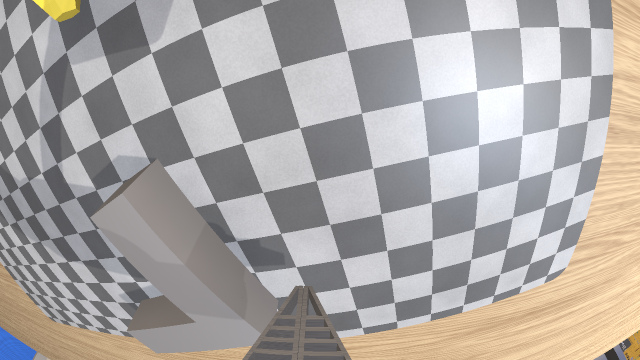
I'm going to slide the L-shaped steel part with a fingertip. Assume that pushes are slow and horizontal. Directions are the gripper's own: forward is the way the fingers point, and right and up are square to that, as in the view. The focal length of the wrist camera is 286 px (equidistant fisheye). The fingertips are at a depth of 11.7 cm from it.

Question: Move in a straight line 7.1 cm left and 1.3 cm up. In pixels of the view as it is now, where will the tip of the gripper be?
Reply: (151, 261)

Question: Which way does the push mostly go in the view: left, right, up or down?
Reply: left

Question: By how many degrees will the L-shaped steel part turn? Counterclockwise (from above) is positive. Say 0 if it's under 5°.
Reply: 29

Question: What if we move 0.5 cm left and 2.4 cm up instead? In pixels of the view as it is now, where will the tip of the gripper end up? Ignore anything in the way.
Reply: (287, 251)

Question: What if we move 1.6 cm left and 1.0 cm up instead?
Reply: (264, 275)

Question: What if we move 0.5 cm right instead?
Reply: (316, 291)

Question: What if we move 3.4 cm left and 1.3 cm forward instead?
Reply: (234, 267)

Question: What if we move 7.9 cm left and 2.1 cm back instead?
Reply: (130, 310)

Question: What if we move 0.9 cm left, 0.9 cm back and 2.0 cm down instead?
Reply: (287, 331)
